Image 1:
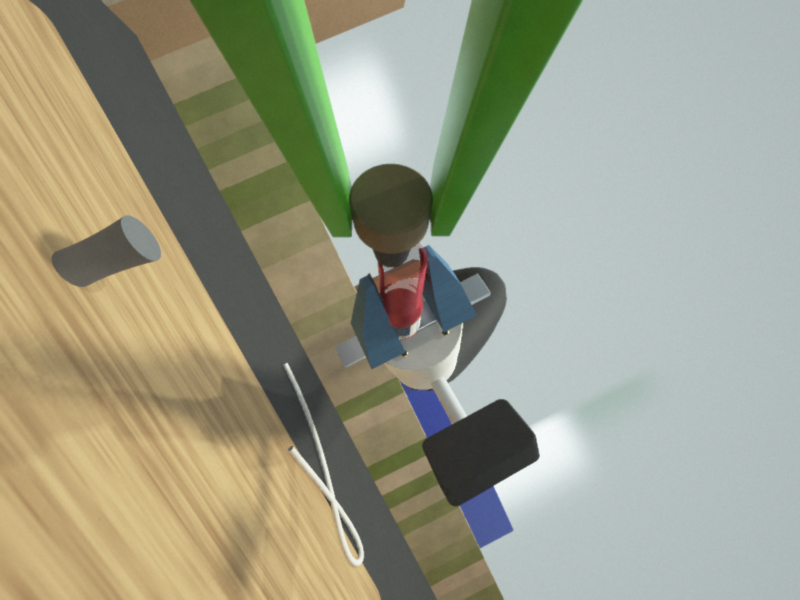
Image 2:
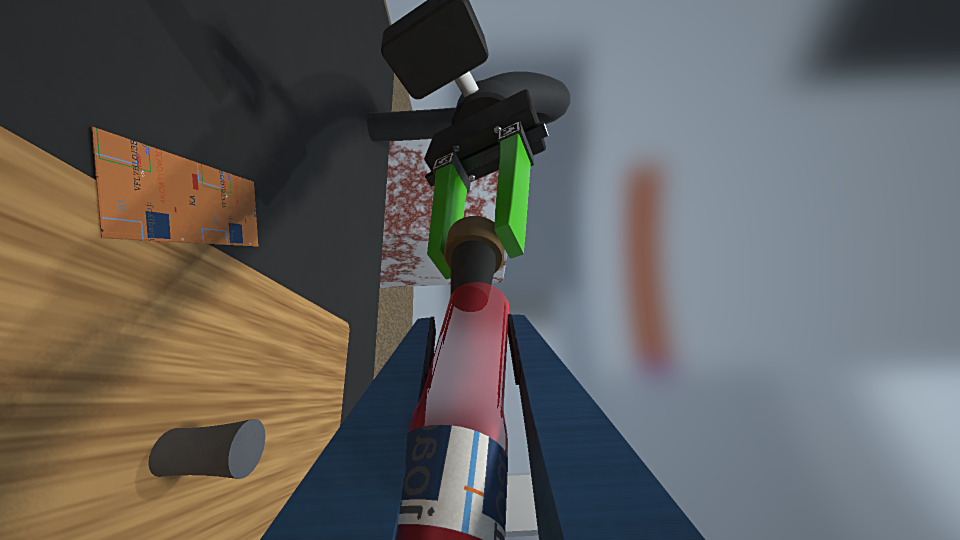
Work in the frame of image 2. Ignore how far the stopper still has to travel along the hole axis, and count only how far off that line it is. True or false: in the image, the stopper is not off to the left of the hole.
False

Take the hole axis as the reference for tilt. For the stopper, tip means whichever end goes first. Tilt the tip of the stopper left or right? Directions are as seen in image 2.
Left

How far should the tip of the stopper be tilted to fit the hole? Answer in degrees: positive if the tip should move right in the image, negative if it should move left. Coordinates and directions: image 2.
-3.9°

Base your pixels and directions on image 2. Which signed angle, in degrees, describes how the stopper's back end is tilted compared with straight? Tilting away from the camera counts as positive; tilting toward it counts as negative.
-6.2°

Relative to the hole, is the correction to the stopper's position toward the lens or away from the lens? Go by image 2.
Toward the lens

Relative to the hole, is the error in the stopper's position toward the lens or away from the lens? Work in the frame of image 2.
Away from the lens

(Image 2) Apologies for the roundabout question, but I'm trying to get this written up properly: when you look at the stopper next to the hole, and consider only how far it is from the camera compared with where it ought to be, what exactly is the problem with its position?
It's too far from the camera
